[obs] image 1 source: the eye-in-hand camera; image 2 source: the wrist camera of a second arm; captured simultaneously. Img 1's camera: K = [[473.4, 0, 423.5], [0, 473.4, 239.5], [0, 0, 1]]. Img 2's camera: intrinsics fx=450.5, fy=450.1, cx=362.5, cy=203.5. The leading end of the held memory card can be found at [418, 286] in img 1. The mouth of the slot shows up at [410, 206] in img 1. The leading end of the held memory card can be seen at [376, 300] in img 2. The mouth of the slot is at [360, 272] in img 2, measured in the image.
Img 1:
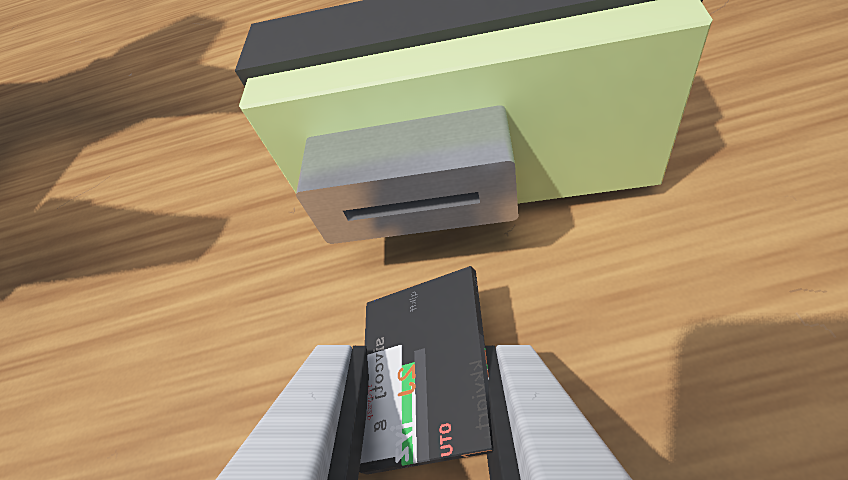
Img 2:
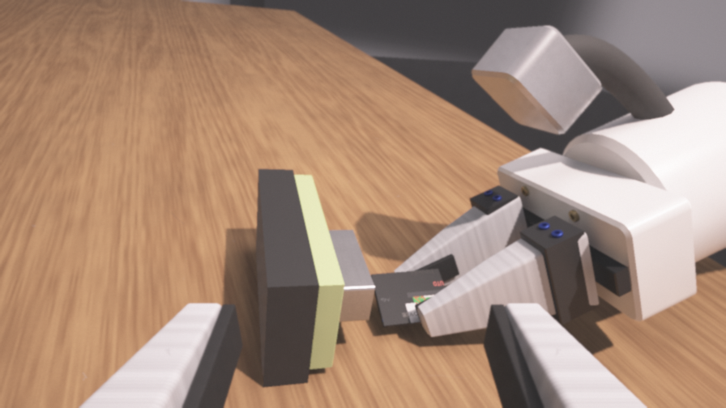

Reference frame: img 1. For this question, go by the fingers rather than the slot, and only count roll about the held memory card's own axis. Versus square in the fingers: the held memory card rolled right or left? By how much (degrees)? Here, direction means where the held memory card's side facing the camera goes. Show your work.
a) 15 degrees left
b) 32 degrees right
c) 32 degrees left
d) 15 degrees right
Across its leading end, its midline runs from [369, 304] to [473, 267]
Square in the fingers, that would run from [357, 288] to [479, 285]
So it's rolled about 32° left
Final answer: c
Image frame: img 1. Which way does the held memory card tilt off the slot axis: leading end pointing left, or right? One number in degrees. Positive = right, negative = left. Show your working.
Leading end at [418, 286]
30 mm back along its center line: [424, 449]
If it were straight, that would be at [419, 451]
The difference has a component of 4.3 px right
At about 6.29 px/mm, that's 4.3 / 6.29 = 0.7 mm
Its rear end leans asin(0.7 / 30) = 1° that way, so its leading end points left
Final answer: -1
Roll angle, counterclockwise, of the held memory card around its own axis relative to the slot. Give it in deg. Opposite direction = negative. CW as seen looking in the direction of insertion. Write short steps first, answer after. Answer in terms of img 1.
Across its leading end, its midline runs from [369, 304] to [473, 267]
Matched to the slot, that would run from [360, 294] to [479, 278]
So it's rolled about 20° counterclockwise
Final answer: +20
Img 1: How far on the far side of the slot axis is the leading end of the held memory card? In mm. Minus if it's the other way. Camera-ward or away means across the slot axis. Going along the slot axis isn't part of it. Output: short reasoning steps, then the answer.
Img 1: leading end at [418, 286], slot at [410, 206]
Img 2: leading end at [376, 300], slot at [360, 272]
Let g be the gap along the axis, d the offset away from img 1's camera, and s the offset to the right in img 1
s ≈ 1.5 mm
In img 1 it looks 15.6 mm out along the axis: 0.78 g + 0.63 d - 0.01 s = 15.6
In img 2 it looks 6.5 mm out along the axis: 0.97 g - 0.11 d - 0.23 s = 6.5
Solving: g = 8.7 mm, d = 14.1 mm
Final answer: +14.1
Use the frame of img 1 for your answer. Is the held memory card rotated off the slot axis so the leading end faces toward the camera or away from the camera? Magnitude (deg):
Away, 2 degrees
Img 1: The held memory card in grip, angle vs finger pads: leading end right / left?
Left
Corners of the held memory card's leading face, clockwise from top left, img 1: [366, 302], [470, 264], [475, 270], [372, 306]
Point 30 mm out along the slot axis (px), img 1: [409, 366]
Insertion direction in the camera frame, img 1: [-0.01, -0.82, 0.57]
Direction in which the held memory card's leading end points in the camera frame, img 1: [-0.03, -0.80, 0.60]
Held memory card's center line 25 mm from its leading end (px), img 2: [431, 294]
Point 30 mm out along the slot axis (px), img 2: [429, 269]
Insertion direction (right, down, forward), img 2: [-0.96, 0.00, -0.27]
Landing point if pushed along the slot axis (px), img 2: [356, 301]
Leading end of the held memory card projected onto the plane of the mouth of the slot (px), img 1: [418, 249]
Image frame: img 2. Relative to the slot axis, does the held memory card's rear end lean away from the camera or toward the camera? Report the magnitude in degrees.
0 degrees
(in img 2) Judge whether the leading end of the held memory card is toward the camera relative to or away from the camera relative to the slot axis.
Away
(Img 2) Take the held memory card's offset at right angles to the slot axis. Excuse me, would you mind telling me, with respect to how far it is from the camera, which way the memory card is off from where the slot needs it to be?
Too far from the camera
